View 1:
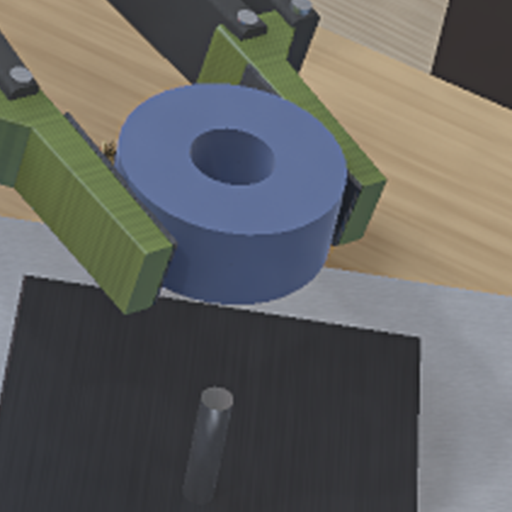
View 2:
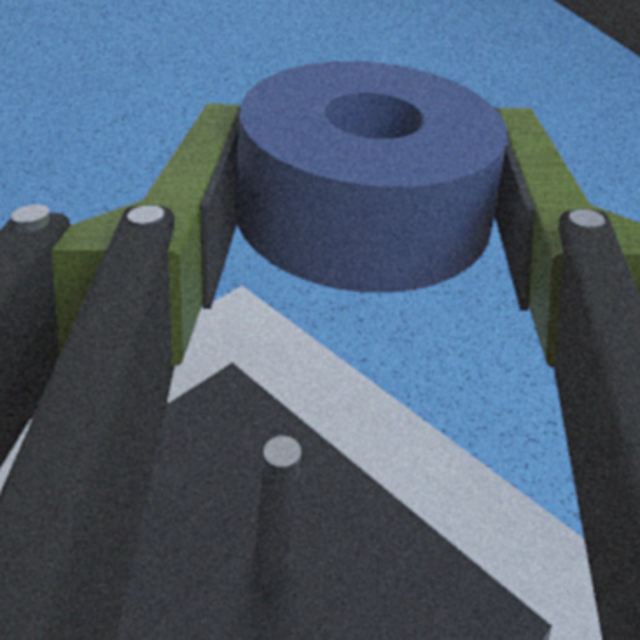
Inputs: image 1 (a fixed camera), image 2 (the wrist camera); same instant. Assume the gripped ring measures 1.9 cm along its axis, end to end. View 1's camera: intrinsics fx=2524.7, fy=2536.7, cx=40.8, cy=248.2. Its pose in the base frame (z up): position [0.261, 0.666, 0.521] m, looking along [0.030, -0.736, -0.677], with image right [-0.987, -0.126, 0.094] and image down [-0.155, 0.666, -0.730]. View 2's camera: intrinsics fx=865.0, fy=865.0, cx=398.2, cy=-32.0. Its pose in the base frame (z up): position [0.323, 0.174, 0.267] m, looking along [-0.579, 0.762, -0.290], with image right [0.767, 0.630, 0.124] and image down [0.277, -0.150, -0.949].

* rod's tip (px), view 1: (217, 398)
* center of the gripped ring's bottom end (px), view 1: (217, 227)
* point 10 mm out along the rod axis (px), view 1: (223, 366)
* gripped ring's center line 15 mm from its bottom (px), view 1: (229, 171)
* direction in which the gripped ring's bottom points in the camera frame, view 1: [-0.11, 0.74, 0.67]
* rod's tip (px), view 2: (282, 451)
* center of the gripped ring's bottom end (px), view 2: (364, 210)
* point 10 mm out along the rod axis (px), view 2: (286, 410)
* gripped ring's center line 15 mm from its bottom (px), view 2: (372, 135)
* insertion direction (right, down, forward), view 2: [-0.12, 0.95, 0.29]
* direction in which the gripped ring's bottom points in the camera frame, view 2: [-0.11, 0.95, 0.29]
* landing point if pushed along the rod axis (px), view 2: (332, 453)
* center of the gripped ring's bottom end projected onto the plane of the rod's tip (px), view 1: (182, 415)
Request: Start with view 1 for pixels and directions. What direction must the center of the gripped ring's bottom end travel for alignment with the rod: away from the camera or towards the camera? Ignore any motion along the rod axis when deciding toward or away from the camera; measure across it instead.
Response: away
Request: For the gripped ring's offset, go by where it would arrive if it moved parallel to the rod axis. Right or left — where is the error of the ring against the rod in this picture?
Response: Left
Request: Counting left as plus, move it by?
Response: -6.9 mm
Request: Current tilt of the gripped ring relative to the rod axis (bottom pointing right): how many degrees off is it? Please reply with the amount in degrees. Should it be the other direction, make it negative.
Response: -0.7
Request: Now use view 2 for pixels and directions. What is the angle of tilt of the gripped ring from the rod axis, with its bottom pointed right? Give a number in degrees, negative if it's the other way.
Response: 1.0
